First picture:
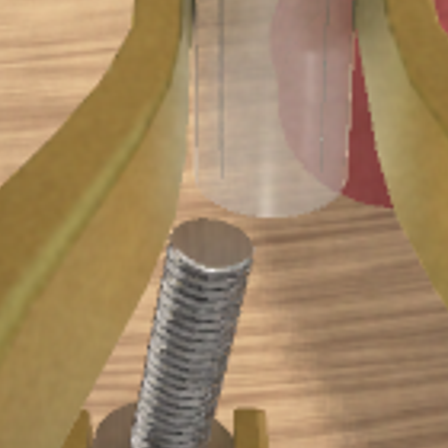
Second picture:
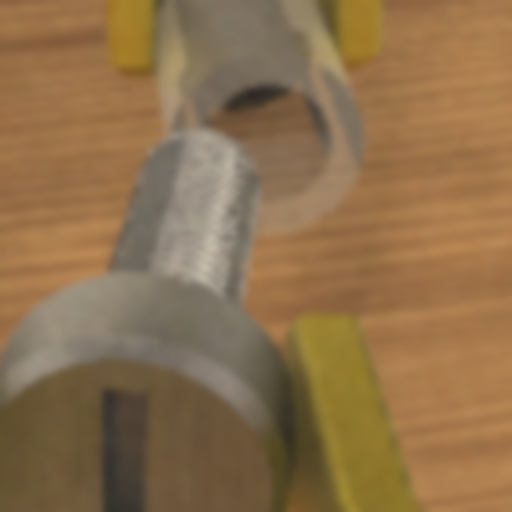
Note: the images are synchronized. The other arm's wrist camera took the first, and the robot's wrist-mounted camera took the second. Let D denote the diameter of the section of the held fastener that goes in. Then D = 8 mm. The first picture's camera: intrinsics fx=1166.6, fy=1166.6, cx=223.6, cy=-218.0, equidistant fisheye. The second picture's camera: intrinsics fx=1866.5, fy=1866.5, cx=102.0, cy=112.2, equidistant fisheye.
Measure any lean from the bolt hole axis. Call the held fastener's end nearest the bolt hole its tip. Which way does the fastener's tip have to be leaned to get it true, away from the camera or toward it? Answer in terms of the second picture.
Toward
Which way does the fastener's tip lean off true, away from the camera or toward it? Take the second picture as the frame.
Away
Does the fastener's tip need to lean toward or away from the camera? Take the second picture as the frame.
It needs to lean toward the camera.
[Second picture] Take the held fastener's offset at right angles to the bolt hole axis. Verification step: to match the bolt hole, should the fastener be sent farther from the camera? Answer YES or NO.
YES
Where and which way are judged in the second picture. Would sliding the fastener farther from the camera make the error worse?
No
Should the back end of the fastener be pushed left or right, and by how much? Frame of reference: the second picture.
Right, 9°
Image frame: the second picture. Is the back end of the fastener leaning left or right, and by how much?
Left, 9°
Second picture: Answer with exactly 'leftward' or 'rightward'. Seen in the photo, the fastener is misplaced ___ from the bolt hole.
leftward
